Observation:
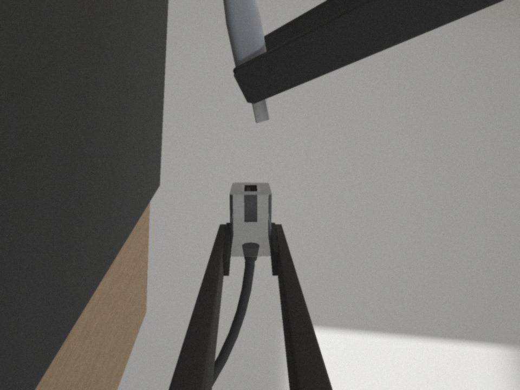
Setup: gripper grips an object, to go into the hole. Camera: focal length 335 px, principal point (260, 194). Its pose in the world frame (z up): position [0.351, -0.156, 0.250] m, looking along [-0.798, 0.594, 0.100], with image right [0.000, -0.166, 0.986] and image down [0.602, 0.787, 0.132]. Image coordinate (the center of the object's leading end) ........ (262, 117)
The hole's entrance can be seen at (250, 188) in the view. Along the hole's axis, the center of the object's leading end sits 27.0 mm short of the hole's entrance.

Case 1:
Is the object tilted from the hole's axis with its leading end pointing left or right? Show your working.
Leading end at (262, 117)
30 mm back along its center line: (242, 15)
If it were straight, that would be at (263, 16)
The difference has a component of 20.7 px left
At about 3.38 px/mm, that's 20.7 / 3.38 = 6.1 mm
Its back end leans asin(6.1 / 30) = 12° that way, so its leading end points right
Final answer: right

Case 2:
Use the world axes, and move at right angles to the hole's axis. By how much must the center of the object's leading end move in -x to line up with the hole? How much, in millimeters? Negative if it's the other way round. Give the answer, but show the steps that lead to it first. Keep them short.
Move right ≈ -4.2 mm, along [-0.01, -0.16, 0.99]
Move away from the camera ≈ 17.2 mm, along [-0.91, 0.40, 0.06]
x: -4.2 × -0.01 + 17.2 × -0.91 = -15.6 mm
Final answer: 15.6

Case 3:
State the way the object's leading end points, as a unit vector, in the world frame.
[0.20, 0.92, 0.35]

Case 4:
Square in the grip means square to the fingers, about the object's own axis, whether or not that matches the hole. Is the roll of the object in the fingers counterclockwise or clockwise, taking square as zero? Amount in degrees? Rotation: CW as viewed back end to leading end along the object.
counterclockwise, 1 deg

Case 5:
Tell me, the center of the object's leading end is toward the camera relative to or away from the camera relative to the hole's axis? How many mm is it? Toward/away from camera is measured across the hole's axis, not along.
toward, 17.2 mm

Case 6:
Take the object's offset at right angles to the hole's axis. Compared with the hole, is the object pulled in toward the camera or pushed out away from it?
Pulled in

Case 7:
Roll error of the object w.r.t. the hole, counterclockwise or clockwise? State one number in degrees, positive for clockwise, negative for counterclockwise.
3

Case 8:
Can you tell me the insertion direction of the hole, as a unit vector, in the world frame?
[0.41, 0.90, 0.15]

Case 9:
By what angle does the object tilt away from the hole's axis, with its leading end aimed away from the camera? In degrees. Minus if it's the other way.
12

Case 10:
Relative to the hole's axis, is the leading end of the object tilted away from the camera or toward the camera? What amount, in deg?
away, 12 deg

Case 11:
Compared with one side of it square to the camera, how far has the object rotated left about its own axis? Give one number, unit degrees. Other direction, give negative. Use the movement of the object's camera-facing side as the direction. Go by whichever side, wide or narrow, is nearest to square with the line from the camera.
2

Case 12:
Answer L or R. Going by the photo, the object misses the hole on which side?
R

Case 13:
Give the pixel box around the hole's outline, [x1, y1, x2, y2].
[244, 185, 257, 191]

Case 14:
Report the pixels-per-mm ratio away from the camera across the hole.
0.5

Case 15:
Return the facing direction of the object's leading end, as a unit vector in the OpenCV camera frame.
[0.20, 0.88, 0.42]

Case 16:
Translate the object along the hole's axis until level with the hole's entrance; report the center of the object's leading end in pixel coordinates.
(262, 198)

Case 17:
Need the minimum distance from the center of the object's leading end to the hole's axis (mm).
17.7 mm
